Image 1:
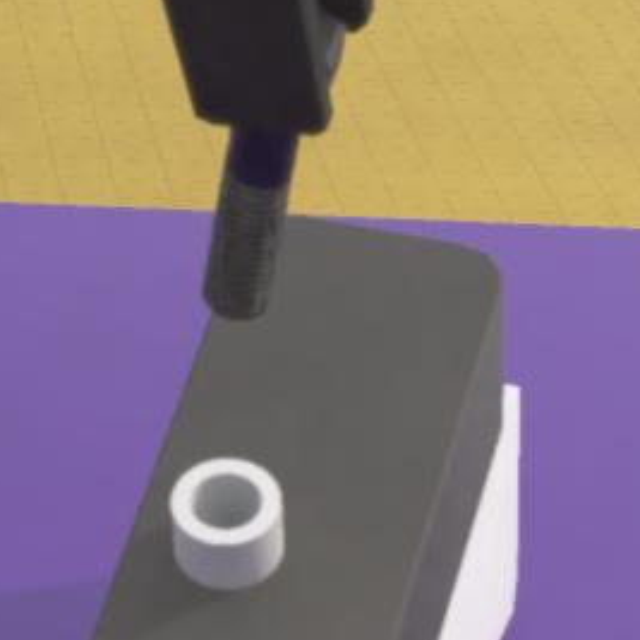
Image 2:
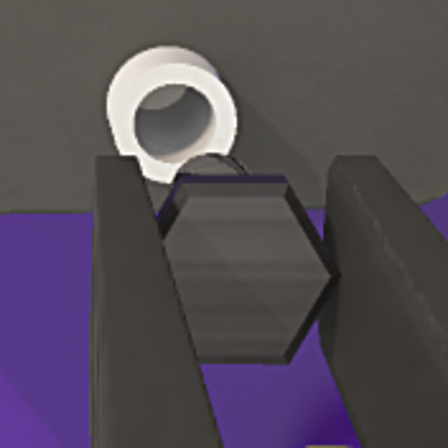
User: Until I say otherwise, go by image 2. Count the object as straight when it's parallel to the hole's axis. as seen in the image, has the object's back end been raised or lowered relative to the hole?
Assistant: it's been raised.

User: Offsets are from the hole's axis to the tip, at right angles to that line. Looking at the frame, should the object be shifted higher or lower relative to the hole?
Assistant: Lower

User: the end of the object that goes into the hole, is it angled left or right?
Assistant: right

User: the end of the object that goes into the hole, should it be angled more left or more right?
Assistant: left
